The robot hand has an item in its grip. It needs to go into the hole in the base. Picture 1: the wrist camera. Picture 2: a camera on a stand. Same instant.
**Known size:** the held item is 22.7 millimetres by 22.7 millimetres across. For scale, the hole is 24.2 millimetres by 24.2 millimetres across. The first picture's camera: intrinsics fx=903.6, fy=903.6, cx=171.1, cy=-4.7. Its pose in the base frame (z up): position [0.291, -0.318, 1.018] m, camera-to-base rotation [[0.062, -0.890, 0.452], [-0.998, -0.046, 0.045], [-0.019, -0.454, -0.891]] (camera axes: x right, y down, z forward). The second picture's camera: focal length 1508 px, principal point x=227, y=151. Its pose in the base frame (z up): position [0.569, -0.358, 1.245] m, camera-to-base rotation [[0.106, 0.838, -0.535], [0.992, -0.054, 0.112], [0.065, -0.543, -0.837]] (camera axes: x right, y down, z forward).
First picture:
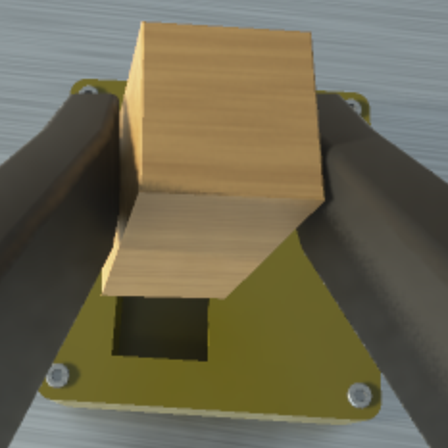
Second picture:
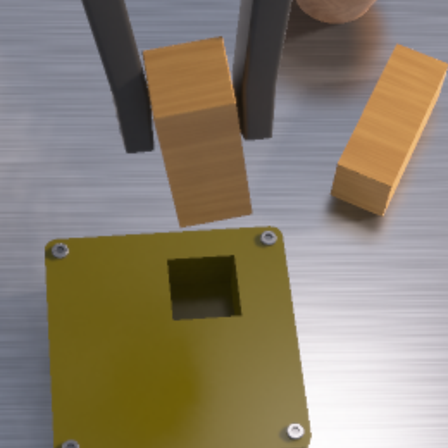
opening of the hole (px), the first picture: x=162, y=308
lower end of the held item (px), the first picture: x=163, y=234
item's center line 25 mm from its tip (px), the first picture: x=183, y=197
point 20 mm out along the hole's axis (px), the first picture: x=160, y=295
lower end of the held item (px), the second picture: x=210, y=189
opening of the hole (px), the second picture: x=204, y=287
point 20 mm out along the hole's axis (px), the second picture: x=207, y=259
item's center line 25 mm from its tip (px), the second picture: x=202, y=150
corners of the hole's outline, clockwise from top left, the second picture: x=166, y=259, x=234, y=255, x=242, y=315, x=172, y=320
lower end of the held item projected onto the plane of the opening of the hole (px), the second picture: x=199, y=296
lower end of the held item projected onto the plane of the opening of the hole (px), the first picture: x=171, y=295

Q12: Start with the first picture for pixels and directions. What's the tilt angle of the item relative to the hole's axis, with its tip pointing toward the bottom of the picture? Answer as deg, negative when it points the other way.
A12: 2

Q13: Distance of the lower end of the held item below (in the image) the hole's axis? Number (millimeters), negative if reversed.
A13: -3.2

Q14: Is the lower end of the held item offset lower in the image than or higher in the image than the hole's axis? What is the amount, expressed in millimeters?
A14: higher, 3.2 mm

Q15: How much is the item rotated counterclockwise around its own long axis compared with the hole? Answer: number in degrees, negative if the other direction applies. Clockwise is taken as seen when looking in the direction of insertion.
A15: 3

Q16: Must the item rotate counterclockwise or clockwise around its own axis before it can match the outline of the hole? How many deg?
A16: clockwise, 3°

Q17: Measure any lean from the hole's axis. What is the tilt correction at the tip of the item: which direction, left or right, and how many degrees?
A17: Right, 9°

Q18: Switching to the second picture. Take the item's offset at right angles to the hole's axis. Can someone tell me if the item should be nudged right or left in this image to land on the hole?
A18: It should be nudged right.

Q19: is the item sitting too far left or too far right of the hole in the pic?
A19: too far left
